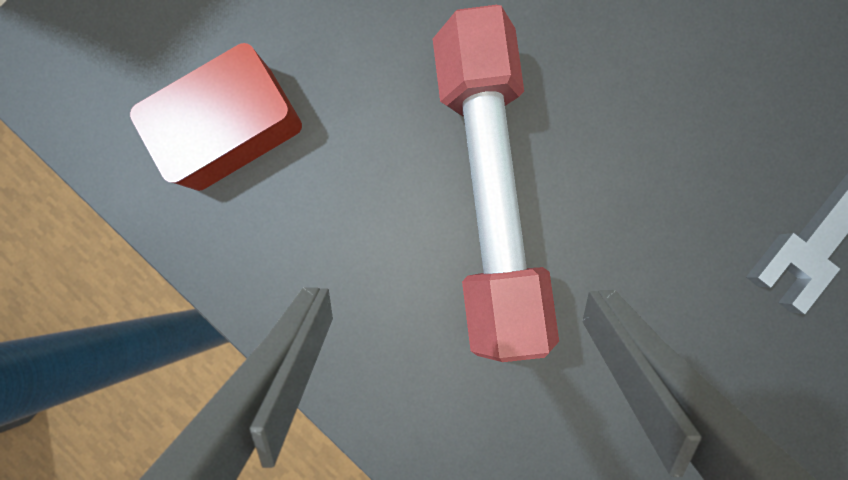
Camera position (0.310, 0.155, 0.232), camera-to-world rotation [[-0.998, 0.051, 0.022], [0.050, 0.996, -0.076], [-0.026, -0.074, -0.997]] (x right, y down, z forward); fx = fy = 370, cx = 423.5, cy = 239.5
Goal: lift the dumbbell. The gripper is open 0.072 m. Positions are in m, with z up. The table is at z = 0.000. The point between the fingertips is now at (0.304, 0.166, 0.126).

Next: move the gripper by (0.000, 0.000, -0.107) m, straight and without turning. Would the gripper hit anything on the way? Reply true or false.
true

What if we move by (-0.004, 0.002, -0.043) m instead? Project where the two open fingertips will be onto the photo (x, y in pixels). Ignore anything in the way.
(371, 298) and (551, 300)

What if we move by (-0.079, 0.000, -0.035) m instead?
(563, 284) and (758, 286)
